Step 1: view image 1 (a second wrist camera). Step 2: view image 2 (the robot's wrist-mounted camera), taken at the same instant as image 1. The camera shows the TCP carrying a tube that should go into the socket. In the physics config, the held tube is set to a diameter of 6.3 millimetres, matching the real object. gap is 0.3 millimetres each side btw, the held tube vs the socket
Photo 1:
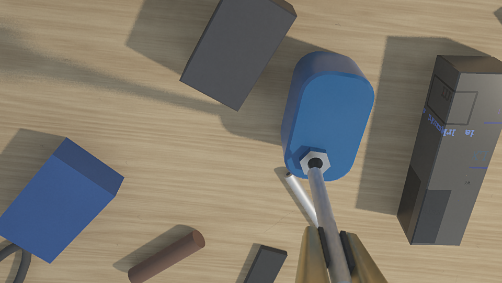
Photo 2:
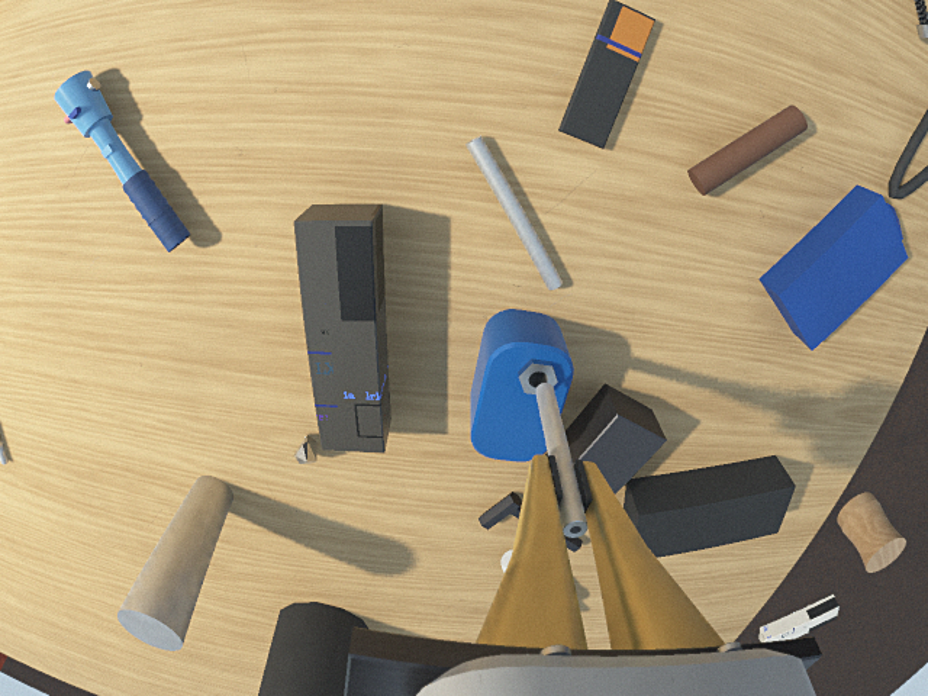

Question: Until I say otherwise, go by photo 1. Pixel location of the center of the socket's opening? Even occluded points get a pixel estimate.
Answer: (315, 164)
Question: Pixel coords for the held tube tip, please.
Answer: (314, 173)
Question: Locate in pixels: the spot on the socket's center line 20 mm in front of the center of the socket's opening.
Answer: (322, 190)
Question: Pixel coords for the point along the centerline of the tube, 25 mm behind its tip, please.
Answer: (323, 209)
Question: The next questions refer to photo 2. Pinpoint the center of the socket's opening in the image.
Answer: (538, 379)
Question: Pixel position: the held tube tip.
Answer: (544, 390)
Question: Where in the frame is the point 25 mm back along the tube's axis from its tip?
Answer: (555, 436)
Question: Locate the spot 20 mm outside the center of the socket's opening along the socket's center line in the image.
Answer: (545, 413)
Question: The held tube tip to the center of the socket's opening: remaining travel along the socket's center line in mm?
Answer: 7.3 mm
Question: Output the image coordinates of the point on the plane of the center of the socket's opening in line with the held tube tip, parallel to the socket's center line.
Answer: (541, 379)
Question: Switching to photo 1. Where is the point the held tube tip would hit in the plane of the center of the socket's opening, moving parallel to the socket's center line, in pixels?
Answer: (312, 164)
